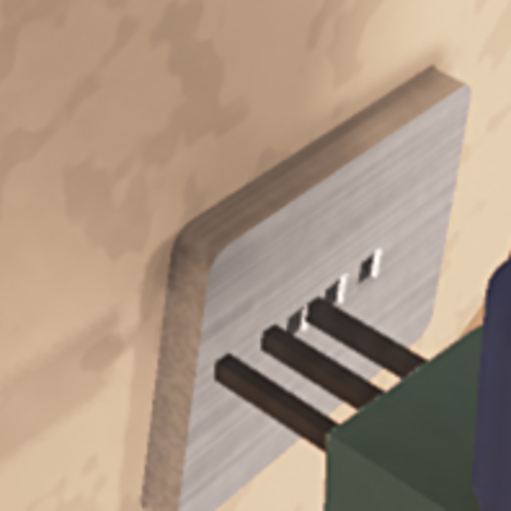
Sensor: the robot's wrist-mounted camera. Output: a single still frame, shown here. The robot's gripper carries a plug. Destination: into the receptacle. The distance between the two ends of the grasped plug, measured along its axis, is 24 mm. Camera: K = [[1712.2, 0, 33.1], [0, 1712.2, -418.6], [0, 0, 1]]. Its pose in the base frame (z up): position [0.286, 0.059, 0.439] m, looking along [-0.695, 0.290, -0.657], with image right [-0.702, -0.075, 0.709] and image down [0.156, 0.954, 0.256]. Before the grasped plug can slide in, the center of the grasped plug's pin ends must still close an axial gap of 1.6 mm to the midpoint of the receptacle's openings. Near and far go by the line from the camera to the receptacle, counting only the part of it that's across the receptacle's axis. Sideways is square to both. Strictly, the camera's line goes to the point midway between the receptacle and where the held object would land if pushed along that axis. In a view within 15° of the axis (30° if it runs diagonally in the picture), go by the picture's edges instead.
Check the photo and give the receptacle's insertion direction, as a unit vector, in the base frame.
[0.00, 0.00, -1.00]
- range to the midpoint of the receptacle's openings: 7.7 cm
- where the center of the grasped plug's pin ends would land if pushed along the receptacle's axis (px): (233,313)
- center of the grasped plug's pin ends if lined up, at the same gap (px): (366,318)
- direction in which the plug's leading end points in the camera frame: [-0.67, -0.16, 0.73]

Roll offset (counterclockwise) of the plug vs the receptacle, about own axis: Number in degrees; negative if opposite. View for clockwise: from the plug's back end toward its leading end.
-1

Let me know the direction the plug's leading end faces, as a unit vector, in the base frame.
[-0.06, 0.11, -0.99]

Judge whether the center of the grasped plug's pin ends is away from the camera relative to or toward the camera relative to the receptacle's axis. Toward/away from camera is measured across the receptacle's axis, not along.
toward

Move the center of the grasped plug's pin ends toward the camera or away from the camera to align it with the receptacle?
away
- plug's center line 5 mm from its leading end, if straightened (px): (381,414)
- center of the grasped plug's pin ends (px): (267,336)

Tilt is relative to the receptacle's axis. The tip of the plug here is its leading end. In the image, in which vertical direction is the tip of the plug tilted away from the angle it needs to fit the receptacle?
Down

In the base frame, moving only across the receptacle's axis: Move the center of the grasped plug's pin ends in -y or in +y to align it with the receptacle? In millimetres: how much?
3.1 mm +y
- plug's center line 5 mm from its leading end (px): (378,405)
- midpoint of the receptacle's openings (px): (333,297)
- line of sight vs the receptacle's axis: 67 degrees

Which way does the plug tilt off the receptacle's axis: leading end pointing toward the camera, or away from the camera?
away

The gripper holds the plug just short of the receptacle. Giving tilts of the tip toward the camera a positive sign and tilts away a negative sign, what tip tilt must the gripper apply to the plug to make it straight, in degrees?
+7°
